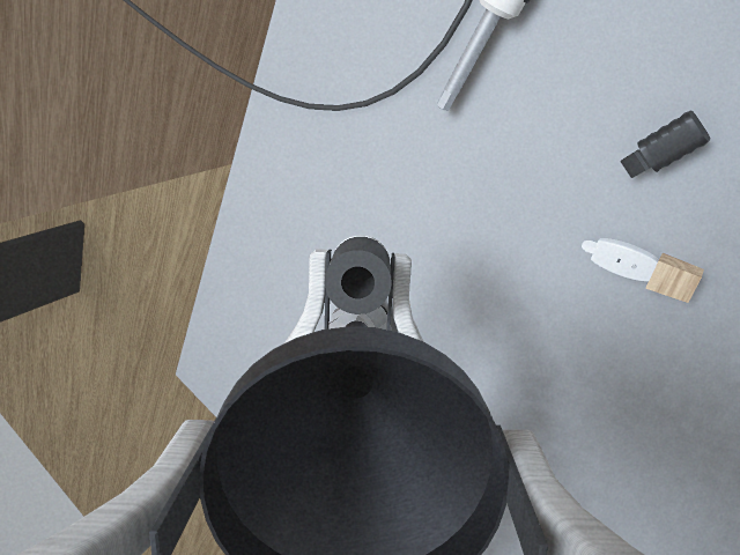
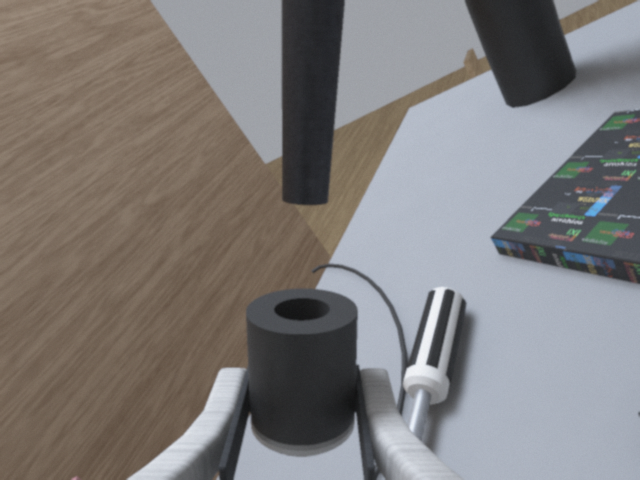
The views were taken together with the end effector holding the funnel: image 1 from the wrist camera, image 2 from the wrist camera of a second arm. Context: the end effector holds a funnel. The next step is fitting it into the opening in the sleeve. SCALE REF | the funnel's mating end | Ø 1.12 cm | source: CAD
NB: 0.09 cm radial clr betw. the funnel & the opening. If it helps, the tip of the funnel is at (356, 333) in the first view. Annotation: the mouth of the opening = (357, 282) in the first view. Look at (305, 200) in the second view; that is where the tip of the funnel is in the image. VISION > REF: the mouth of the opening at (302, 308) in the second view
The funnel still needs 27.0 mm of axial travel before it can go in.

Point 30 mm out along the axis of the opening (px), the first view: (353, 307)
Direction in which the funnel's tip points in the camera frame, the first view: [-0.02, -0.27, 0.96]
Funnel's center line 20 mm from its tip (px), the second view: (309, 93)
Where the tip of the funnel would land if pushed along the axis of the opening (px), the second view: (306, 328)
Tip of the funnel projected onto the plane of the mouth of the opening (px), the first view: (359, 307)
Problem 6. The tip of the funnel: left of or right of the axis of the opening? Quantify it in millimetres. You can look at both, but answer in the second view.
0.8 mm right
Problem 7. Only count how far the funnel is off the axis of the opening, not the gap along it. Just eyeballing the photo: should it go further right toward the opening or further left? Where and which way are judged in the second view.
It should go further left.
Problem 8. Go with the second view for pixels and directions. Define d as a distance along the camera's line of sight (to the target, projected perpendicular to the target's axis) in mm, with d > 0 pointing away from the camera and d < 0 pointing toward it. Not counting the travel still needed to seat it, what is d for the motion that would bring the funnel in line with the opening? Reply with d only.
10.1
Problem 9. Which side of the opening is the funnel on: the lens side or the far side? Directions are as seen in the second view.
the lens side
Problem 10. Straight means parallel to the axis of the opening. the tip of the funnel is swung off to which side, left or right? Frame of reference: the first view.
left
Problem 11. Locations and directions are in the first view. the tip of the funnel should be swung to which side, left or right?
right
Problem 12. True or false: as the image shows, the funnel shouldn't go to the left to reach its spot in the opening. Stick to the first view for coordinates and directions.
False
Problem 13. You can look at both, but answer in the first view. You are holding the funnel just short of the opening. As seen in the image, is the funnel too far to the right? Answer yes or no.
Yes
